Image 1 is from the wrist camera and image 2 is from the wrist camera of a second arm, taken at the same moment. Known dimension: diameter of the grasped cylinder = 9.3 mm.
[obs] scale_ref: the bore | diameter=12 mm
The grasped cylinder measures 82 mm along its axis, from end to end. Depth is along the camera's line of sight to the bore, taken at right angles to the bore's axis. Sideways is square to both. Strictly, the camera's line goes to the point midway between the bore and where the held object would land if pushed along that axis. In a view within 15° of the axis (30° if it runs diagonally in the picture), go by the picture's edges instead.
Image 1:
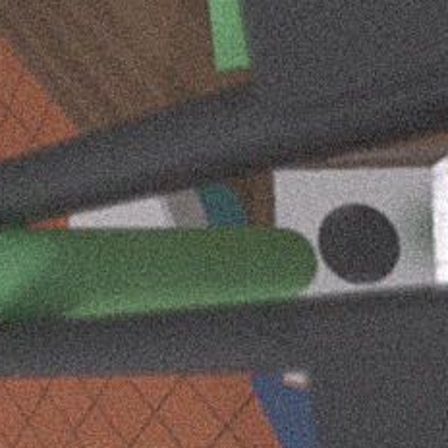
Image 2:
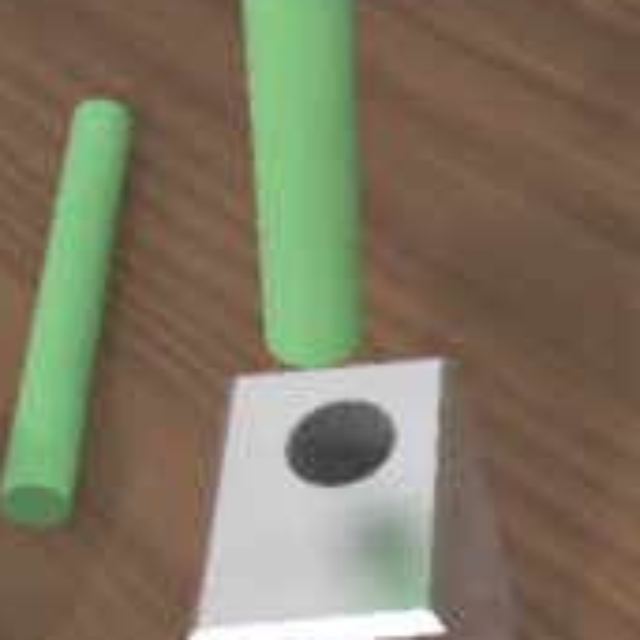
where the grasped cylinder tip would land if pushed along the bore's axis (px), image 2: (347, 444)
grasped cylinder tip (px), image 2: (313, 336)
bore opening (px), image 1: (357, 243)
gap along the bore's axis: 17.5 mm
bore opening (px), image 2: (340, 442)
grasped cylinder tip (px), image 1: (282, 262)
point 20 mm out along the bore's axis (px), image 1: (264, 261)
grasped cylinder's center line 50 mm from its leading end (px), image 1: (23, 274)
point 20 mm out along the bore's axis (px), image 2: (301, 318)

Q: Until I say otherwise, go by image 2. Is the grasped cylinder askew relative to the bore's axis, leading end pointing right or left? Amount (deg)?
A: left, 11°

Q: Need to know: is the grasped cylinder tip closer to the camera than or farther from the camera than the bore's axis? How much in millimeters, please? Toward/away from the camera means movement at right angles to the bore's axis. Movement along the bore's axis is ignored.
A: closer, 0.5 mm
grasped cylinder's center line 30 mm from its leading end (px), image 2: (302, 90)

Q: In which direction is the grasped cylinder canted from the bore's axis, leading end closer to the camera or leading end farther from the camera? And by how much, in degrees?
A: closer, 4°

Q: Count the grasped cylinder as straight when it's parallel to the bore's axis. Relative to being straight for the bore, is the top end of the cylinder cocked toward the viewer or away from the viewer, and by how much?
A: Away from the viewer, 4°
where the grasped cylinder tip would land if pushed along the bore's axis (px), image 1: (362, 246)

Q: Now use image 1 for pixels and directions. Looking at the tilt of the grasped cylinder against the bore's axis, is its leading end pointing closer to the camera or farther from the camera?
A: farther

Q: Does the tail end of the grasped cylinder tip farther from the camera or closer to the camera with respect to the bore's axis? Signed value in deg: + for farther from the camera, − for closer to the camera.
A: -11

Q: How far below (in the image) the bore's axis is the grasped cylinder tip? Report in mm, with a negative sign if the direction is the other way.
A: 0.5

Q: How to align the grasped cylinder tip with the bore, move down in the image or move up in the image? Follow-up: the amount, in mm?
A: up, 0.5 mm
